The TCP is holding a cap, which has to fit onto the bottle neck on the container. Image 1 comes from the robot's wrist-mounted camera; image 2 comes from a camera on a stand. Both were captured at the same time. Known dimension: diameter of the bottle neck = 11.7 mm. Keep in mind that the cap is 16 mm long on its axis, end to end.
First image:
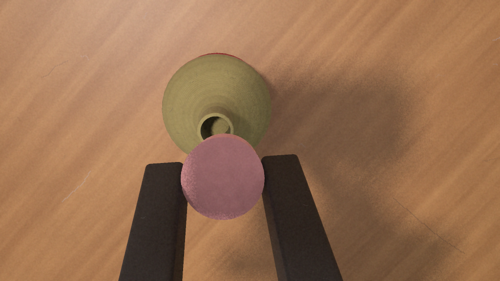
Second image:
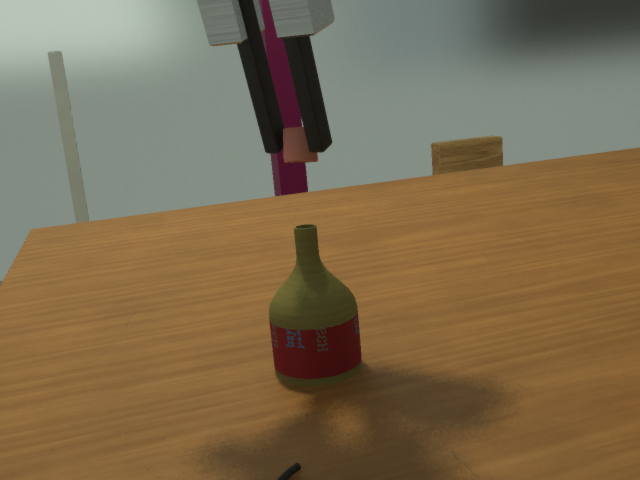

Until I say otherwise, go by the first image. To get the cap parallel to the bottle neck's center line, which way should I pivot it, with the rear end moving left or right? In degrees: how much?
2 degrees right
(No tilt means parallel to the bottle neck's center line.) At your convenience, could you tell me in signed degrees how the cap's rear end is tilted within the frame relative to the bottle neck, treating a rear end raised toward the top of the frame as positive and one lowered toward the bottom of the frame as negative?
+9°
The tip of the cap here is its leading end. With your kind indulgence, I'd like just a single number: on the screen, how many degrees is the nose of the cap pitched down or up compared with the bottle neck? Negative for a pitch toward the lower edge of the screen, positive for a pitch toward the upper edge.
-9°
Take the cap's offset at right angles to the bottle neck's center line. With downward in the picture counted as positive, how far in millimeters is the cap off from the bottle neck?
+2.2 mm
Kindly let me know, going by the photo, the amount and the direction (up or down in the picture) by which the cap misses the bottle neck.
Down, 2.2 mm
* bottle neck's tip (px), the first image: [215, 131]
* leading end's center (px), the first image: [224, 168]
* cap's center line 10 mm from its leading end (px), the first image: [223, 174]
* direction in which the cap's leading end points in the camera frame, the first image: [-0.04, -0.06, 1.00]
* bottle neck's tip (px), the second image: [305, 226]
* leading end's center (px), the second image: [300, 161]
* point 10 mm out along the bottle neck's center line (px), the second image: [303, 207]
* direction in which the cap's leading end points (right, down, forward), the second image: [0.03, 1.00, 0.07]
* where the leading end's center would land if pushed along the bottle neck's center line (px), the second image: [307, 227]
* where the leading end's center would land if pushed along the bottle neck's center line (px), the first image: [224, 137]
